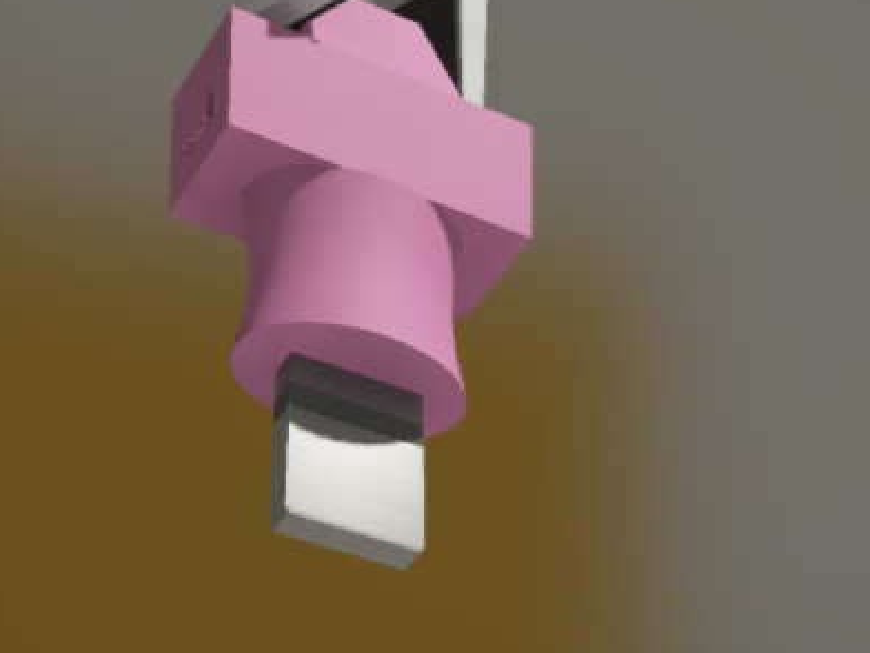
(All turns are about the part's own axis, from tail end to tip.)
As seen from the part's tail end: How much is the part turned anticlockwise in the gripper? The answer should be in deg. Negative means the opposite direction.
-26
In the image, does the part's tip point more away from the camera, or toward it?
toward
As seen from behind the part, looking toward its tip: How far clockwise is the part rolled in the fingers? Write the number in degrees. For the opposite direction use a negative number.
26
